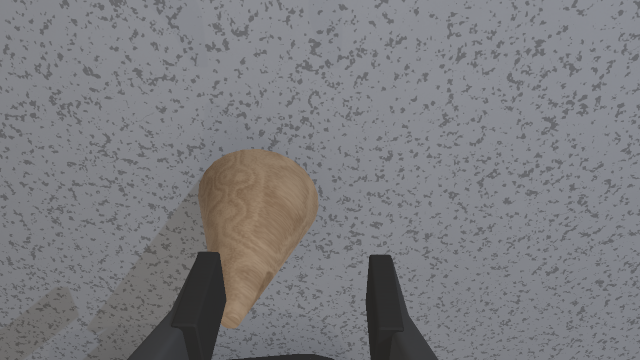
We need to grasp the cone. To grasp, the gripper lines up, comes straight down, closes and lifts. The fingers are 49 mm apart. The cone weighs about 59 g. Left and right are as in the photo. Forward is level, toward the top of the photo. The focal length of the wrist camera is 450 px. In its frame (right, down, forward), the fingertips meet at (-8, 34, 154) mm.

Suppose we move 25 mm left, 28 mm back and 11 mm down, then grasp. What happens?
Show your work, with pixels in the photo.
Open fingertips: (173, 309) and (297, 312)
Their height above the table: 74 mm
Way in: clear.
The fingers overlap it by 7 mm from their tips.
Width at the pads: 11 mm
Once gripped, the pads press on it about 20° from head-on.
Weight: about 59 g
Center of mass: (252, 228), 0 mm horizontally from the middle of where it's gripped
The pads can hold that.
Answer: It's held firmly, and lifts cleanly.

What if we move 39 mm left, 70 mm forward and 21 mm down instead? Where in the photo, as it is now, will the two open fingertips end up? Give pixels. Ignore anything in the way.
(80, 54) and (243, 56)

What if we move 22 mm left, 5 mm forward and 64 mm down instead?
(203, 170) and (310, 172)

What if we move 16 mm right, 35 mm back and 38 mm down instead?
(285, 274) and (393, 276)

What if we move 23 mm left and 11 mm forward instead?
(150, 251) and (298, 253)

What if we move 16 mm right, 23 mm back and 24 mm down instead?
(280, 277) and (399, 279)

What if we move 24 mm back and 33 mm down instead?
(245, 264) and (358, 266)

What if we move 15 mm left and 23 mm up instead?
(159, 329) and (323, 332)

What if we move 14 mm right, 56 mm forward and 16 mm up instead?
(241, 154) and (442, 156)
